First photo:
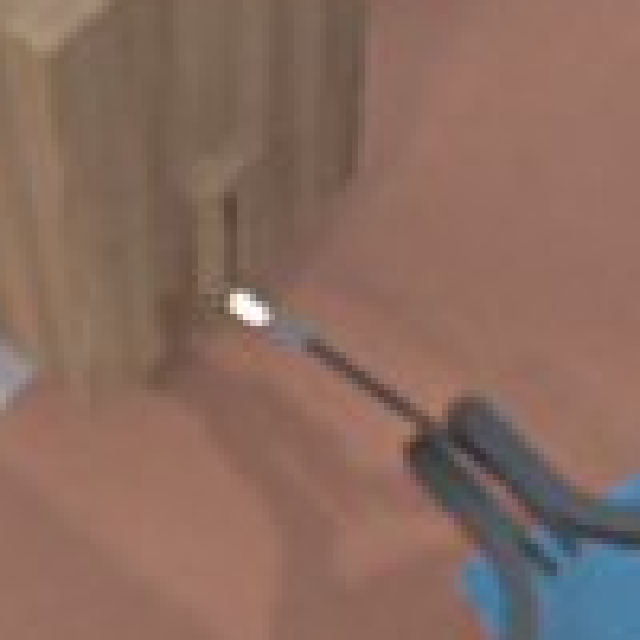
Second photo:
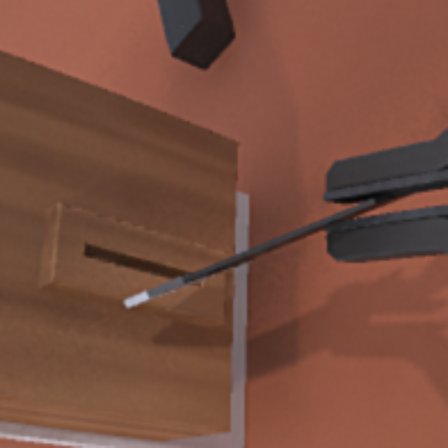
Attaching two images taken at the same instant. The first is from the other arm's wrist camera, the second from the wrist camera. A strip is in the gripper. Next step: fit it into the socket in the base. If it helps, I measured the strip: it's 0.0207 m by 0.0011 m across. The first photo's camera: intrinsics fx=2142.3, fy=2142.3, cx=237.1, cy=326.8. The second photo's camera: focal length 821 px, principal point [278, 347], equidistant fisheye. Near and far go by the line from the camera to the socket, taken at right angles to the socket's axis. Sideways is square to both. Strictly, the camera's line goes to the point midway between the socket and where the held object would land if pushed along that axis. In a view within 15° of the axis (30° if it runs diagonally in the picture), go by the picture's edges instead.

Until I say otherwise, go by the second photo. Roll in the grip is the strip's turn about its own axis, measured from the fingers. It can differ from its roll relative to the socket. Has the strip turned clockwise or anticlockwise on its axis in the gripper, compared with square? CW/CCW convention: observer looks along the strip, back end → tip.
Anticlockwise
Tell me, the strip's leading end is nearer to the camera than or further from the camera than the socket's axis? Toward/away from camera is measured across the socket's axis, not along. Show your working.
The second photo: tip at [166, 290], socket at [146, 265]
The first photo: tip at [242, 298], socket at [233, 243]
Let g be the gap along the axis, d the offset away from the second photo's camera, and s the offset downward in the second photo
s ≈ 4.5 mm
In the second photo it looks 1.2 mm out along the axis: 0.6 g + 0.8 d - 0.02 s = 1.2
In the first photo it looks 5.2 mm out along the axis: 0.92 g + 0.38 d + 0.04 s = 5.2
Solving: g = 6.9 mm, d = -3.6 mm
Answer: Nearer
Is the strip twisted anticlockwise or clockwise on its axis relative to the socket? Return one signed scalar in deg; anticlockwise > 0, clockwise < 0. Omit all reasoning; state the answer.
+28
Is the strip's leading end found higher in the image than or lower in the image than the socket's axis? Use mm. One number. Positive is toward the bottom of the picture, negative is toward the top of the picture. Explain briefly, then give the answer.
Tip at [166, 290], socket at [146, 265]
Gap along the axis ≈ 6.9 mm
Pushed straight in, it lands at [140, 300]
Its miss has a component of 29.6 px toward the bottom of the picture
Scale that way ≈ 6.52 px/mm
Offset = 29.6 / 6.52 = 4.5 mm
Answer: +4.5
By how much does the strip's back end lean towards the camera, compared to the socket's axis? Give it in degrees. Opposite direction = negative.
-18
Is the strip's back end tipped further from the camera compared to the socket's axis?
Yes
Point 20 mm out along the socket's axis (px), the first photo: [350, 332]
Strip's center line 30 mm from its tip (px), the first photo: [438, 432]
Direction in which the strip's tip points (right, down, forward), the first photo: [-0.82, -0.56, 0.06]
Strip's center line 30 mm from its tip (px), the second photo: [345, 215]
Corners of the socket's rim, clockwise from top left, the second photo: [86, 242], [202, 274], [201, 286], [85, 255]
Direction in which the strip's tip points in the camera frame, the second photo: [-0.83, 0.28, 0.48]
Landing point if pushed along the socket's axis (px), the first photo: [203, 268]
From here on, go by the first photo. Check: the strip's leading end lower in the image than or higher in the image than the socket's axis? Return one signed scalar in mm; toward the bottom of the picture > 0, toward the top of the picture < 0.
+4.9
